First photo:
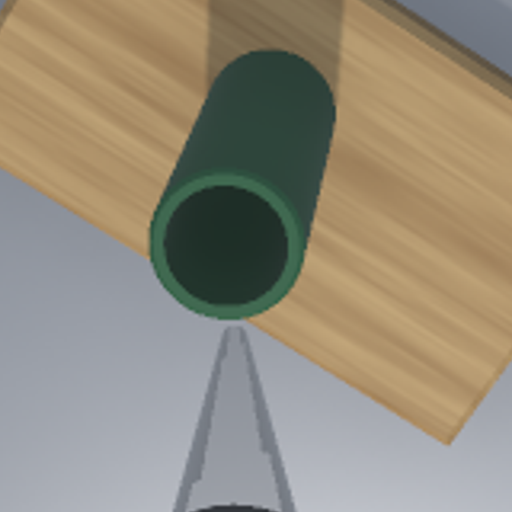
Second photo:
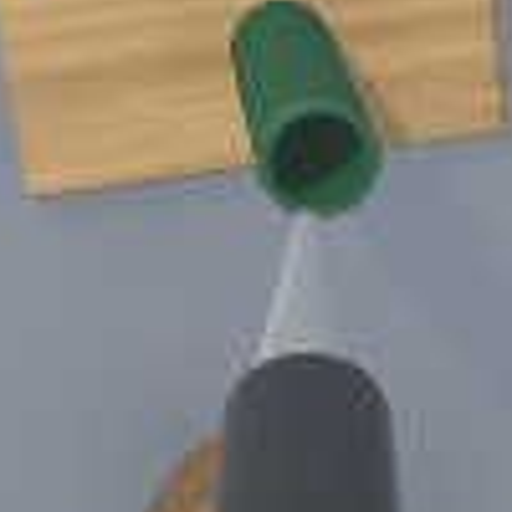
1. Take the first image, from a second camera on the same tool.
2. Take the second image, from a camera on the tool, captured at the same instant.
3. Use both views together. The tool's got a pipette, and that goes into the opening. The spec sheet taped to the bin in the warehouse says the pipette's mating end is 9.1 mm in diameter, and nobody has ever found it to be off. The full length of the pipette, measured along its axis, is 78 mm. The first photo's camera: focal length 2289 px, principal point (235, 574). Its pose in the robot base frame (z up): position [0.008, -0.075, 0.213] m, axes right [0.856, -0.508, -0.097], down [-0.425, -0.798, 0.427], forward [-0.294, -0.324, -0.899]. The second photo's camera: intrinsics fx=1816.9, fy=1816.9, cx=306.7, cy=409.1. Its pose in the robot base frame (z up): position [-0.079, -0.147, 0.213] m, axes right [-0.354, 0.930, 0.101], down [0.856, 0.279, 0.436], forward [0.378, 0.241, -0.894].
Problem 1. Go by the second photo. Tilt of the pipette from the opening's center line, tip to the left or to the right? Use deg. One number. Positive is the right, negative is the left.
6.0
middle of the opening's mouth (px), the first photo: (225, 246)
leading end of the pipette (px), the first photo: (234, 337)
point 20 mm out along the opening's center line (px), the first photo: (196, 334)
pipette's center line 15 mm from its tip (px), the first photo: (234, 424)
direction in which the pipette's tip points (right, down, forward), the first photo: [0.00, -0.46, 0.89]
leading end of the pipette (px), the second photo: (307, 220)
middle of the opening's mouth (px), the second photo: (319, 160)
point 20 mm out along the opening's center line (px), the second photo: (343, 233)
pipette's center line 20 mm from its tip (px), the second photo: (307, 315)
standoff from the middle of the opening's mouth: 15.9 mm
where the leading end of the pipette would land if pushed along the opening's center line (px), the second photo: (290, 163)
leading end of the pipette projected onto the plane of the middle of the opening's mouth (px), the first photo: (255, 267)
